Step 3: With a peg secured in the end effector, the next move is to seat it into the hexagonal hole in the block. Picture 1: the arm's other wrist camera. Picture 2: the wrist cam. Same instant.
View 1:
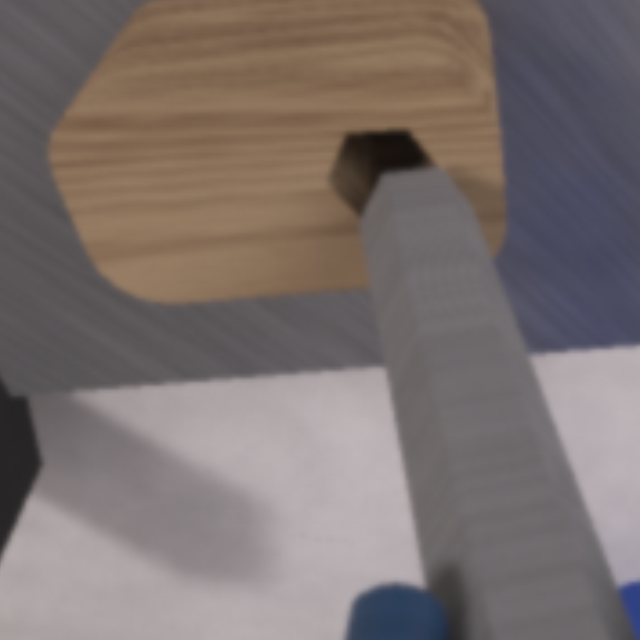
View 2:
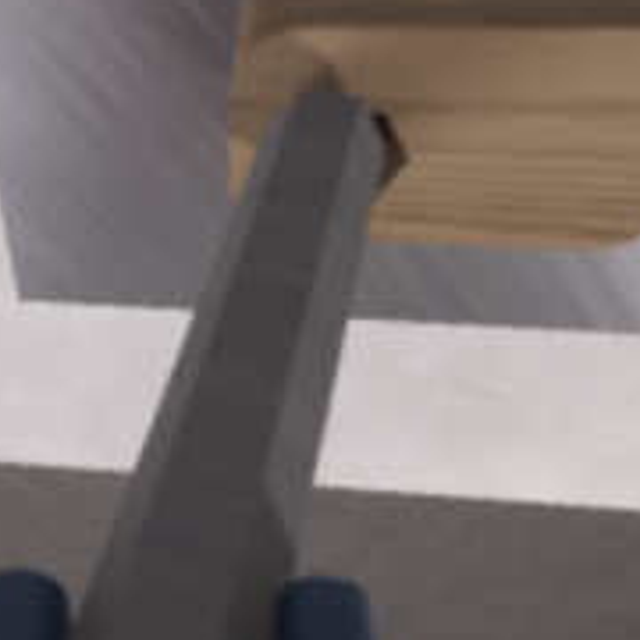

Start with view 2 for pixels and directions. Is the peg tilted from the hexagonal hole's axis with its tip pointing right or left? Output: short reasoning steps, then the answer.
Tip at (324, 136)
50 mm back along its center line: (249, 385)
If it were straight, that would be at (329, 385)
The difference has a component of 80.6 px left
At about 9.44 px/mm, that's 80.6 / 9.44 = 8.5 mm
Its back end leans asin(8.5 / 50) = 10° that way, so its tip points right
Answer: right

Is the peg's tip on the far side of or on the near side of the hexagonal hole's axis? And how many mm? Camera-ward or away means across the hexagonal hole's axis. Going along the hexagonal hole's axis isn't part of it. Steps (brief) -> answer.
View 2: tip at (324, 136), hexagonal hole at (349, 158)
View 1: tip at (415, 212), hexagonal hole at (384, 177)
Let g be the gap along the axis, d the offset away from view 2's camera, and s the offset to the right in view 2
s ≈ -3.4 mm
In view 2 it looks -3.5 mm out along the axis: 0.54 g + 0.84 d + 0.02 s = -3.5
In view 1 it looks 4.7 mm out along the axis: 0.51 g - 0.8 d + 0.3 s = 4.7
Solving: g = 2.4 mm, d = -5.6 mm
Answer: 5.6 mm to the near side

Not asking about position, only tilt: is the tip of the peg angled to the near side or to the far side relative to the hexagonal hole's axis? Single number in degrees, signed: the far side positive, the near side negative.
-1

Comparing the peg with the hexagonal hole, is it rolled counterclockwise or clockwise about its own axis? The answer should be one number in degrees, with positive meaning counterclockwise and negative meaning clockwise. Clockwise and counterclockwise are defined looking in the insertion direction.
-2
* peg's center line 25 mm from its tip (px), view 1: (441, 305)
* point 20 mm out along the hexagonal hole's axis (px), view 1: (377, 252)
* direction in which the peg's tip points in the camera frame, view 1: [-0.23, -0.60, 0.77]
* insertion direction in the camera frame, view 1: [-0.06, -0.65, 0.76]
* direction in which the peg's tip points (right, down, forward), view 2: [0.30, -0.69, 0.66]
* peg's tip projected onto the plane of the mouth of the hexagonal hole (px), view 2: (324, 127)
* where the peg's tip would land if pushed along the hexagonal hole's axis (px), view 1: (415, 203)

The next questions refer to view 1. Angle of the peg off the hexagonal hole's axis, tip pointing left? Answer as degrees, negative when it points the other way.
9

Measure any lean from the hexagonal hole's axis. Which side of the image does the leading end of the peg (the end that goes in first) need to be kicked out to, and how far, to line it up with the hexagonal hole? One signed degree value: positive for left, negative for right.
-9°
